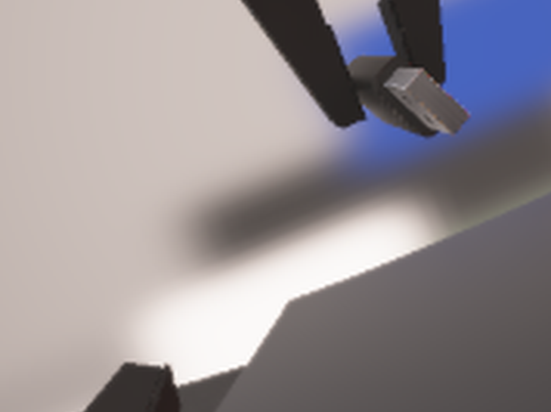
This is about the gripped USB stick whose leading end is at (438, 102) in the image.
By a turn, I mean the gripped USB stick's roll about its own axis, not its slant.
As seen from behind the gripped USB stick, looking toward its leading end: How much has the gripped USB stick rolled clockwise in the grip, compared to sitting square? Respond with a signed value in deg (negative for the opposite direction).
+25.6

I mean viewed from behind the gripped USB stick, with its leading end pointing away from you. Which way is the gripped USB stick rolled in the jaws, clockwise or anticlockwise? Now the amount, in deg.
25.6° clockwise
